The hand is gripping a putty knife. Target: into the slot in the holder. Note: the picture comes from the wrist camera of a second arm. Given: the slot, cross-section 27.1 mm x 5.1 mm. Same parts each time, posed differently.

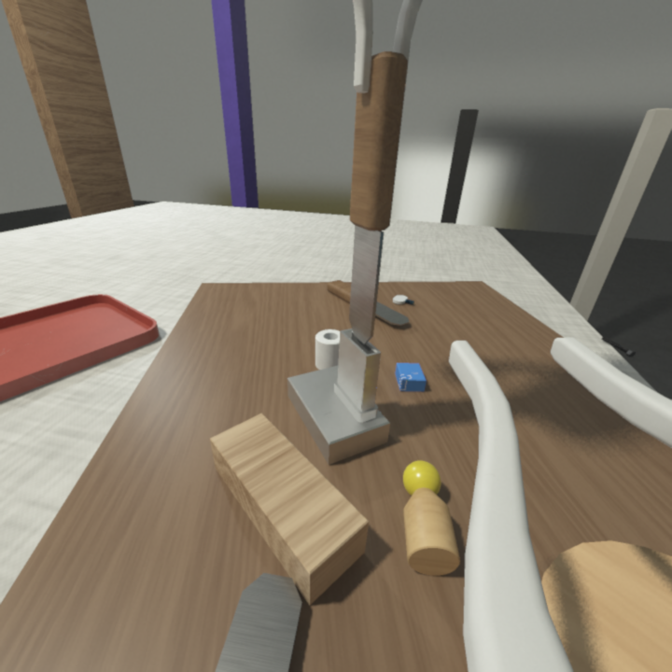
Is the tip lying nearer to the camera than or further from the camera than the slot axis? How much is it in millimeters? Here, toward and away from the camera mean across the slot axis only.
0.0 mm

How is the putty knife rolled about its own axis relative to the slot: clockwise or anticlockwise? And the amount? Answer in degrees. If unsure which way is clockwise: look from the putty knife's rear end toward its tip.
0 deg

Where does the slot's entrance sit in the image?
(359, 341)

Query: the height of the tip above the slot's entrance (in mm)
1.3

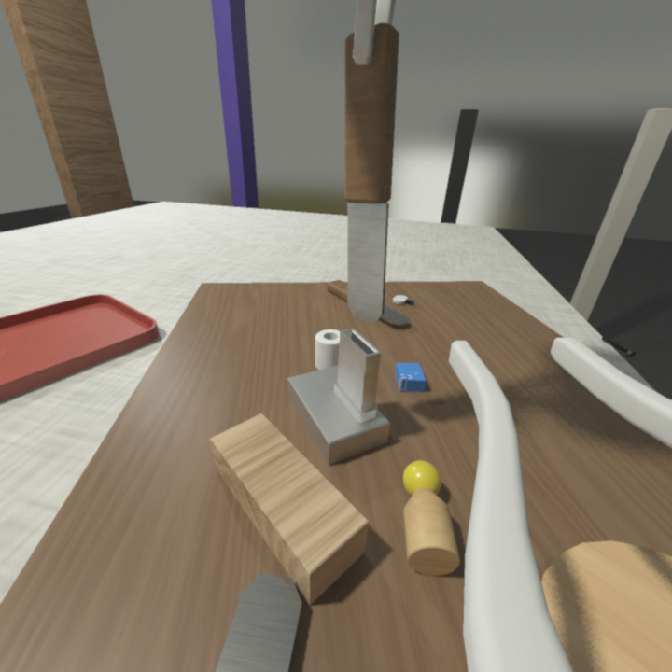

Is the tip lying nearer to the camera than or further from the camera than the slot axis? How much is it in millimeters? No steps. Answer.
1.5 mm further

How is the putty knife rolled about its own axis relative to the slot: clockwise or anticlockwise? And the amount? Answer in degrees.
21 deg anticlockwise

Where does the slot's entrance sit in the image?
(359, 341)

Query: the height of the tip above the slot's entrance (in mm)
12.0

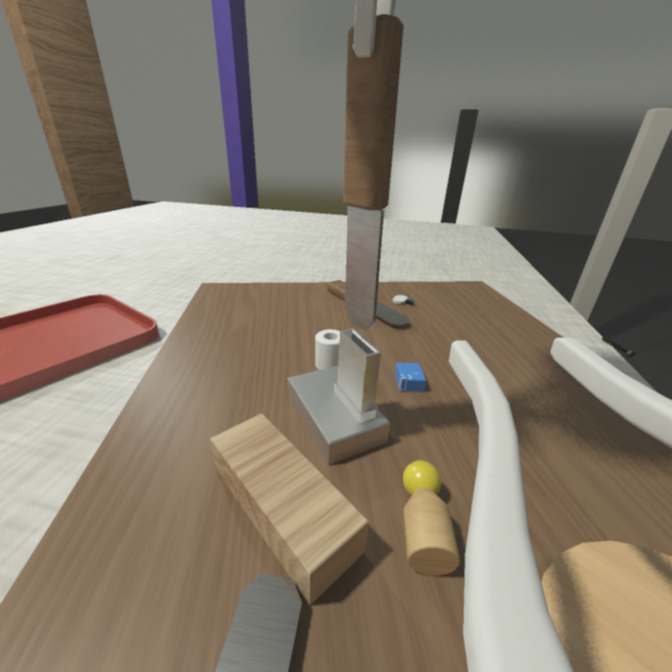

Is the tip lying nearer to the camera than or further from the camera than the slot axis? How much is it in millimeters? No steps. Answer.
2.4 mm nearer

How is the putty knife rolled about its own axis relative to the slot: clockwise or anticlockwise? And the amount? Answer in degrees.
10 deg anticlockwise

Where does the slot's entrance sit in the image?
(359, 341)

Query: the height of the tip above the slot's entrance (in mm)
10.9

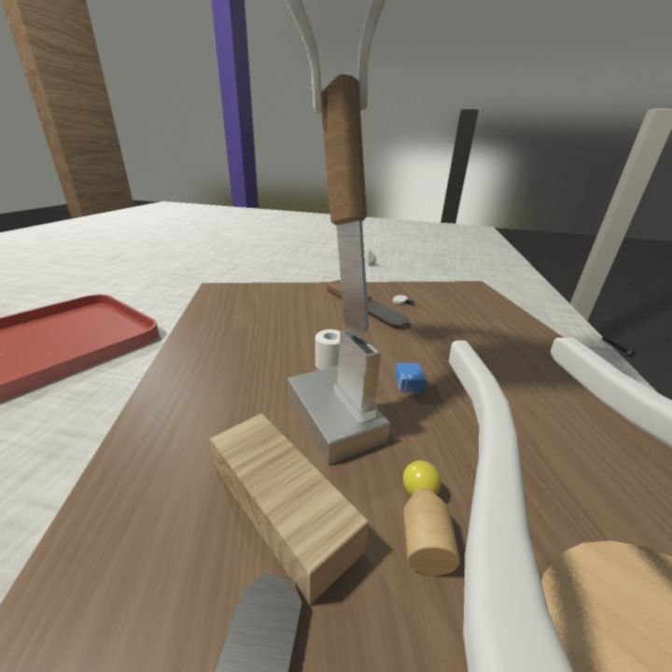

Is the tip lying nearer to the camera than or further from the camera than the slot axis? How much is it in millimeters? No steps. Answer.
2.6 mm further

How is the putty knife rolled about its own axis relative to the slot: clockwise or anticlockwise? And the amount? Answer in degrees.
3 deg anticlockwise

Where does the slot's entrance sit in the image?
(359, 341)

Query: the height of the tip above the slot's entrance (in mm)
1.8
